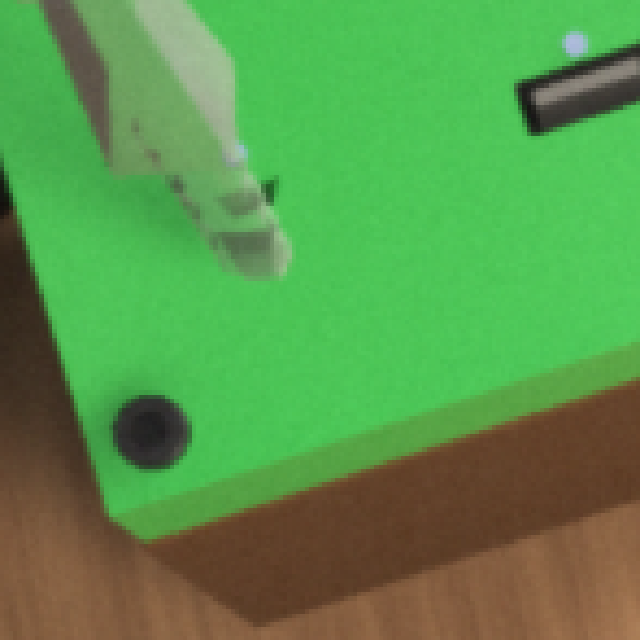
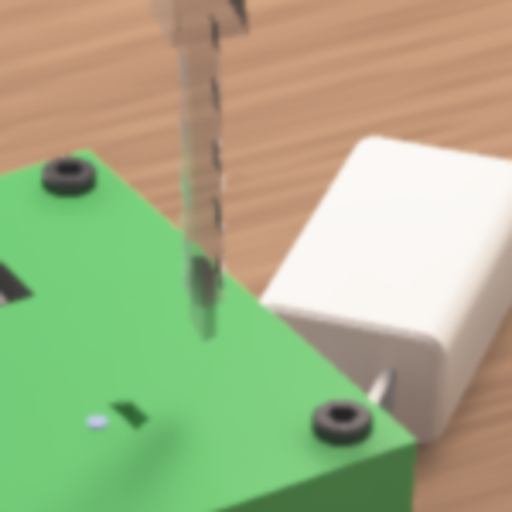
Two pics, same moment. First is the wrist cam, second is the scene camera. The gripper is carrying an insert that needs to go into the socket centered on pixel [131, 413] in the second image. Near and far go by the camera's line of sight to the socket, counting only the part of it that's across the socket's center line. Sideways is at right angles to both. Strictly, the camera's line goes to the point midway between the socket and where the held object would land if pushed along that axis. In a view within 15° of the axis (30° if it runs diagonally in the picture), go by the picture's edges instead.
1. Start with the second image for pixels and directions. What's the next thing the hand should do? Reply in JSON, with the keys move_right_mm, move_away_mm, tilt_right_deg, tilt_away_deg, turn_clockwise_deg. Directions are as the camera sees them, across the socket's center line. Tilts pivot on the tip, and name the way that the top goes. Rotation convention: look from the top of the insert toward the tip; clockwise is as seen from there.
{"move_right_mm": -7.4, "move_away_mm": -4.4, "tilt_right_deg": 1, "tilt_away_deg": 1, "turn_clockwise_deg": -15}
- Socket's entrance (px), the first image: [249, 199]
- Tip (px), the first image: [263, 270]
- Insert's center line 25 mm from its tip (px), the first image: [204, 171]
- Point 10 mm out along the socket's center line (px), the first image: [228, 163]
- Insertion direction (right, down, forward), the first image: [-0.01, 0.18, 0.98]
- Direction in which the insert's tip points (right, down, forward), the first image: [0.00, 0.20, 0.98]
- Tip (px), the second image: [204, 330]
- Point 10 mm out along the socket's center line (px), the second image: [131, 331]
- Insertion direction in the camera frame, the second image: [0.01, 0.79, 0.62]
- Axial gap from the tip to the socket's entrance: 7.3 mm
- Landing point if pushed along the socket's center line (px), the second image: [203, 389]
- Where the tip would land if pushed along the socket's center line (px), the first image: [278, 292]
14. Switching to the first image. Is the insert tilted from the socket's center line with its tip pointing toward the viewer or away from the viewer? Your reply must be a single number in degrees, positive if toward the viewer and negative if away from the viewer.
1
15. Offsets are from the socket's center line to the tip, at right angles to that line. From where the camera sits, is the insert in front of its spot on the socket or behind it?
in front
